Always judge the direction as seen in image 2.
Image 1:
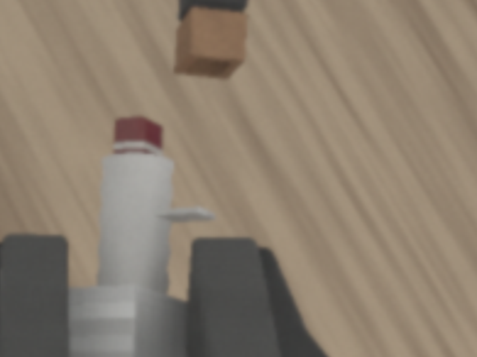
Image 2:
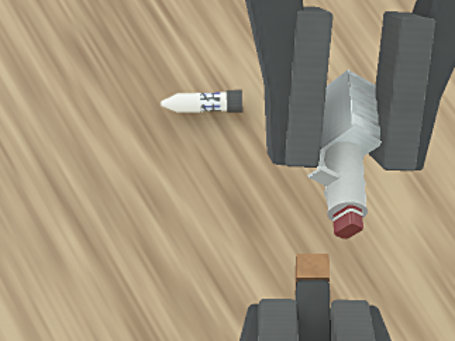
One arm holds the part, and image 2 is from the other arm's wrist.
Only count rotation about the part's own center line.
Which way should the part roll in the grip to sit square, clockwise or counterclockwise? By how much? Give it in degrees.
31 deg counterclockwise

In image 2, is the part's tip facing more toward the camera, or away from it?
toward
